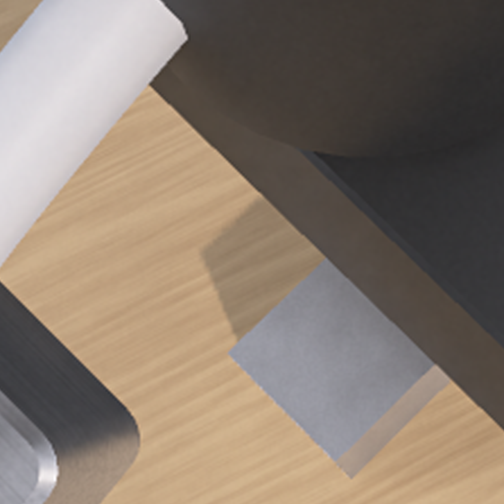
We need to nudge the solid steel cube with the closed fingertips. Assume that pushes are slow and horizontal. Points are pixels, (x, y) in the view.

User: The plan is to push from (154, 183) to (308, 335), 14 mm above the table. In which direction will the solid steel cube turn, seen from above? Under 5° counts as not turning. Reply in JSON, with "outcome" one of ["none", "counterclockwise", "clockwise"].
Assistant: {"outcome": "none"}
